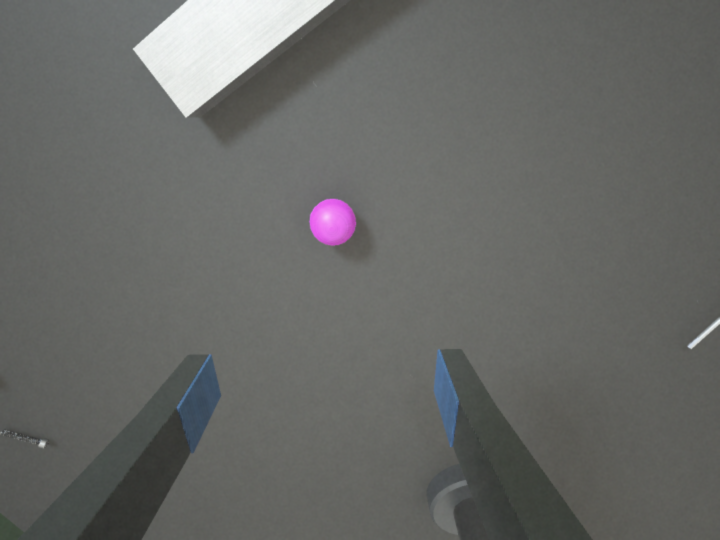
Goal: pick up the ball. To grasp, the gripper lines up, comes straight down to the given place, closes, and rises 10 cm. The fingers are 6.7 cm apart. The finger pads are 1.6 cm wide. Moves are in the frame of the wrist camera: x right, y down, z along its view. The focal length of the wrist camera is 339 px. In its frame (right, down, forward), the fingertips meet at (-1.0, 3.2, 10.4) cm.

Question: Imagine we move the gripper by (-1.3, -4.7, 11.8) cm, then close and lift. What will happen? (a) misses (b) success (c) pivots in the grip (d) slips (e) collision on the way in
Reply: d
